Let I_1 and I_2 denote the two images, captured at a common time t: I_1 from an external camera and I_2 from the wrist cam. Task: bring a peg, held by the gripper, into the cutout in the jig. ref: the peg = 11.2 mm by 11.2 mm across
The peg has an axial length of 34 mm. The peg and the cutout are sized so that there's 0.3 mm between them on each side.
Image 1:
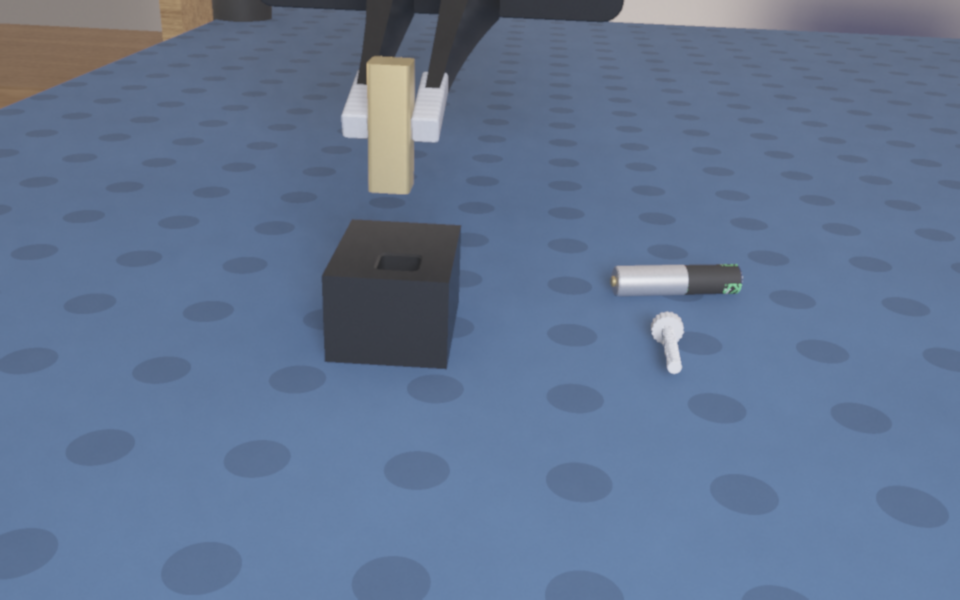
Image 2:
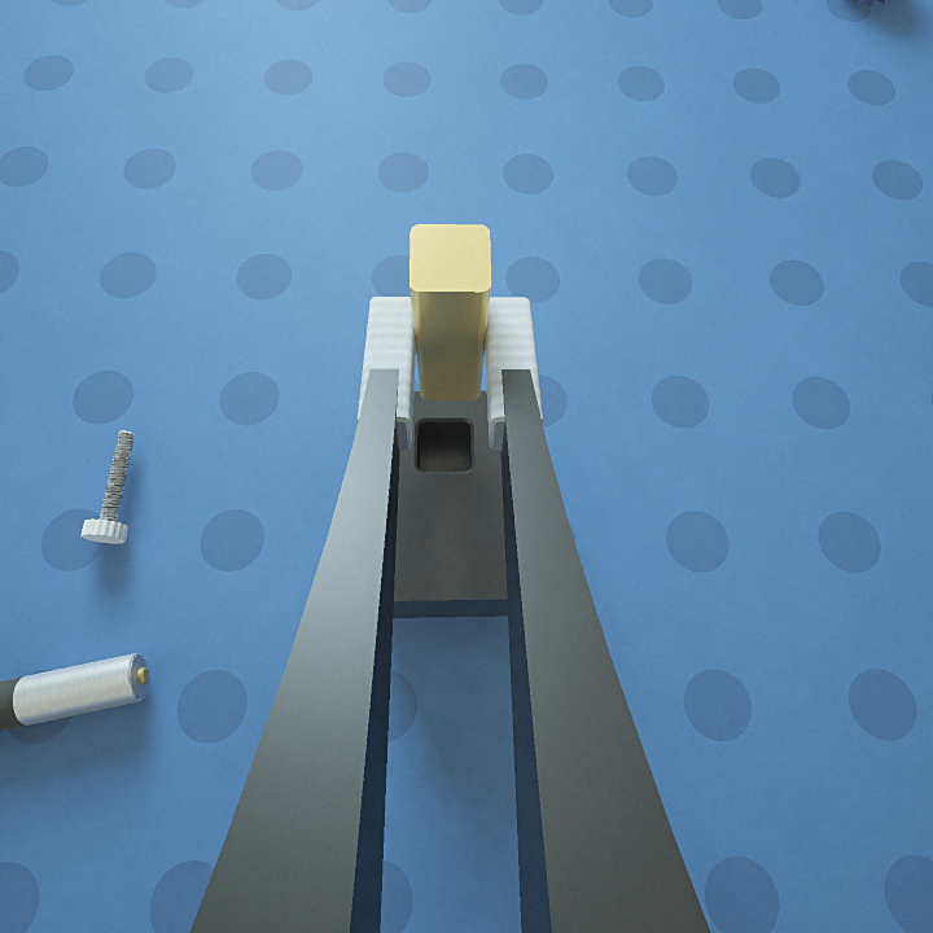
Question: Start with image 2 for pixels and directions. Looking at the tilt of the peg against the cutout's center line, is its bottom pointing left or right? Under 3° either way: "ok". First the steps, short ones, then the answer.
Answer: Bottom at (450, 373)
30 mm back along its center line: (450, 274)
If it were straight, that would be at (450, 274)
The difference has a component of 0.0 px right
At about 6.93 px/mm, that's 0.0 / 6.93 = 0.0 mm
Its tail end leans asin(0.0 / 30) = 0° that way
=> ok

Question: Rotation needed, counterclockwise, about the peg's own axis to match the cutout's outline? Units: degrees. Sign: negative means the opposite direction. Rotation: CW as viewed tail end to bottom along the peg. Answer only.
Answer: 1

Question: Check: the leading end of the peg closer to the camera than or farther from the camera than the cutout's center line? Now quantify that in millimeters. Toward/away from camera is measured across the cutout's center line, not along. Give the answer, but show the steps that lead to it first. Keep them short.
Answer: Image 2: bottom at (450, 373), cutout at (444, 445)
Image 1: bottom at (391, 186), cutout at (398, 261)
Let g be the gap along the axis, d the offset away from image 2's camera, and s the offset to the right in image 2
s ≈ 1.4 mm
In image 2 it looks 13.5 mm out along the axis: 0.37 g + 0.93 d - 0.01 s = 13.5
In image 1 it looks 20.5 mm out along the axis: 0.92 g - 0.38 d + 0.05 s = 20.5
Solving: g = 24.2 mm, d = 4.9 mm
=> farther, 4.9 mm

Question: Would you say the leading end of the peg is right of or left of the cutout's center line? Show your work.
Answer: Bottom at (450, 373), cutout at (444, 445)
Gap along the axis ≈ 24.1 mm
Pushed straight in, it lands at (450, 424)
Its miss has a component of 6.4 px right
Scale that way ≈ 4.55 px/mm
Offset = 6.4 / 4.55 = 1.4 mm
=> right

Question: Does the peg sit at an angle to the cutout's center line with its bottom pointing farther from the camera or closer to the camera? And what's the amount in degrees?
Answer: 0°

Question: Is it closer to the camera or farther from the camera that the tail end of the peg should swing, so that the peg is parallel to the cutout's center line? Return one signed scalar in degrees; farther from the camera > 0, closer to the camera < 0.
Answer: 0
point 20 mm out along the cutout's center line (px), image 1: (398, 195)
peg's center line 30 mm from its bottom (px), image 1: (391, 76)
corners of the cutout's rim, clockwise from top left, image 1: (381, 253), (421, 255), (416, 270), (375, 268)
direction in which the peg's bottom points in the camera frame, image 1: [-0.04, 0.91, 0.42]
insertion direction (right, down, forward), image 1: [-0.04, 0.91, 0.42]
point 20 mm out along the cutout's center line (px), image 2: (443, 406)
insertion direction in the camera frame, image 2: [-0.02, 0.34, 0.94]
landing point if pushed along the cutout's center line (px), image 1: (391, 267)

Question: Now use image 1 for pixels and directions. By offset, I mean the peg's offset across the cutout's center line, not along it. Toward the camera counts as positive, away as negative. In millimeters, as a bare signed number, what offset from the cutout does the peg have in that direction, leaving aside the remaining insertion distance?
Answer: 4.7
